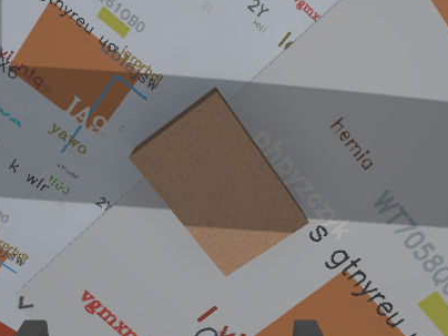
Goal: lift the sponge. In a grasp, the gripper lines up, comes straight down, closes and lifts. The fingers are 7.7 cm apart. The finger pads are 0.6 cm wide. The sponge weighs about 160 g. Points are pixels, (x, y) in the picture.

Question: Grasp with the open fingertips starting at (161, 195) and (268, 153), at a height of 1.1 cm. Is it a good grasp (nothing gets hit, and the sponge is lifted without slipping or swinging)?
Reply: Yes.
